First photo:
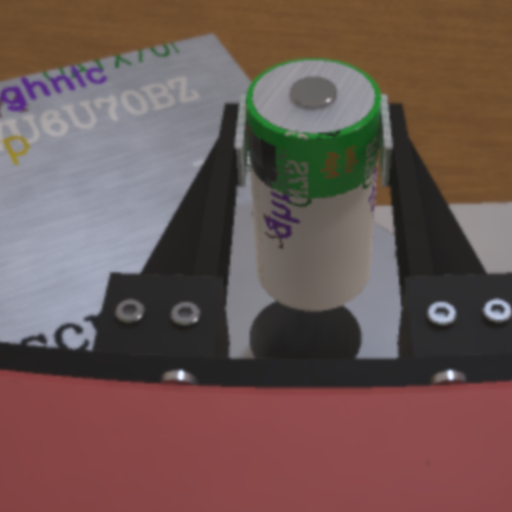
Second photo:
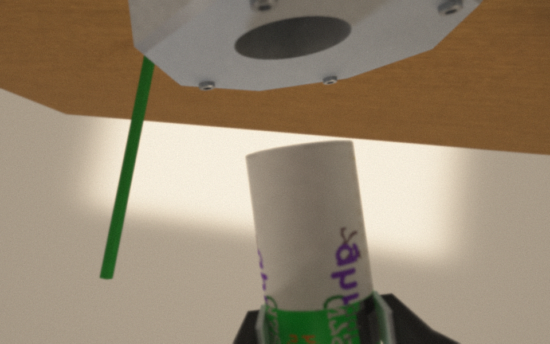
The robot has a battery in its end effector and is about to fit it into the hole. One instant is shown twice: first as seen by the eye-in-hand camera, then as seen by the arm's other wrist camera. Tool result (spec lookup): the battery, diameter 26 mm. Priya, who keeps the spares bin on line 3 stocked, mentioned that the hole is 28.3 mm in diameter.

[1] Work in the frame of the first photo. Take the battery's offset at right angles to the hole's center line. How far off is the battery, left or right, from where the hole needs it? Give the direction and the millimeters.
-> 2.1 mm right
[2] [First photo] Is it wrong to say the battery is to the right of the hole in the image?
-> No
